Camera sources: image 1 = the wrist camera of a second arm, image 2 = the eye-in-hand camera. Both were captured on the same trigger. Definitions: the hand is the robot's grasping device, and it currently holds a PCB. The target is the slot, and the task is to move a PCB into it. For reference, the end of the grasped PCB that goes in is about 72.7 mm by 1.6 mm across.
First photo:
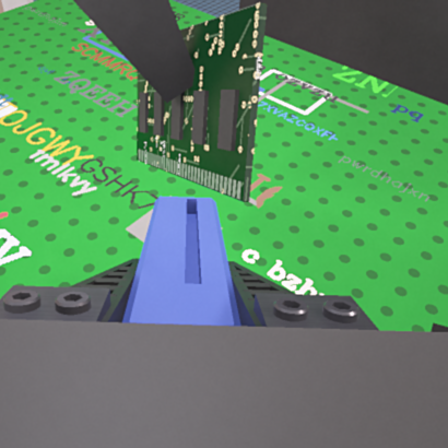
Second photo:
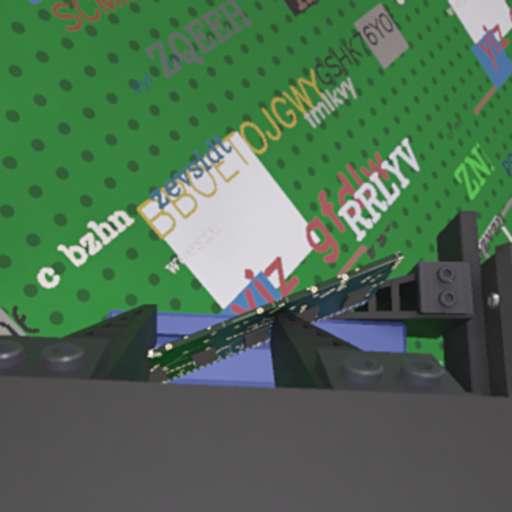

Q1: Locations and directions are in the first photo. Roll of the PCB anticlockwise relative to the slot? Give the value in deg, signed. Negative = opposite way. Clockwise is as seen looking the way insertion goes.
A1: 24
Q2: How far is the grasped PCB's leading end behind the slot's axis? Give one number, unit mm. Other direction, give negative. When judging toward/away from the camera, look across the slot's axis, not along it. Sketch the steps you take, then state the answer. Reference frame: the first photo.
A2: Leading end at [179, 176], slot at [192, 230]
Gap along the axis ≈ 17.5 mm
Pushed straight in, it lands at [177, 235]
Its miss has a component of 5.1 px toward the viewer
Scale that way ≈ 1.09 px/mm
Offset = 5.1 / 1.09 = 4.7 mm
Final answer: -4.7
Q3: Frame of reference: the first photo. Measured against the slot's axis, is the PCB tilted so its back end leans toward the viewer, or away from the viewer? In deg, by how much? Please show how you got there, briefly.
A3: If it were straight, the PCB would be seen about 78° from end-on
It's seen about 82° from end-on
Its back end leans 82 - 78 = 4° away from the viewer, so its leading end points toward the viewer
Final answer: away, 4°
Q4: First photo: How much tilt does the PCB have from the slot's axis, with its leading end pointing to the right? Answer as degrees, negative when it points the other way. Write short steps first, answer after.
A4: Leading end at [179, 176]
30 mm back along its center line: [183, 58]
If it were straight, that would be at [182, 58]
The difference has a component of 1.2 px to the right
At about 3.91 px/mm, that's 1.2 / 3.91 = 0.3 mm
Its back end leans asin(0.3 / 30) = 1° that way, so its leading end points to the left
Final answer: -1
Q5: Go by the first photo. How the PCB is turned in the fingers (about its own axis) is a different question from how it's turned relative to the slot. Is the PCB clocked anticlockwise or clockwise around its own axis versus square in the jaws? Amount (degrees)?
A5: anticlockwise, 24°
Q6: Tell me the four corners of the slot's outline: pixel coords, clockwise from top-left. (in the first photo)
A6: [186, 198], [196, 199], [201, 284], [184, 283]
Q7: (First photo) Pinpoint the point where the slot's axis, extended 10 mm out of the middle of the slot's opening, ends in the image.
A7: [193, 198]
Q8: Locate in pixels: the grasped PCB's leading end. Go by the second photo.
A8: [251, 345]
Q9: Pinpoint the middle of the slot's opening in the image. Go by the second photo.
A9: [233, 342]
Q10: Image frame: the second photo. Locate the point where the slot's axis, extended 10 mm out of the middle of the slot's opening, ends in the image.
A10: [235, 335]
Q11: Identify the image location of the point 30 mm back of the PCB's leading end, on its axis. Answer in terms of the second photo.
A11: [253, 320]
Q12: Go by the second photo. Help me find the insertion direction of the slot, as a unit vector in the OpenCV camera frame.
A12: [-0.03, 0.24, 0.97]
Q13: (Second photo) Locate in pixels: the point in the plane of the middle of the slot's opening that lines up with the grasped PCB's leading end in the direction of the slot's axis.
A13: [247, 356]
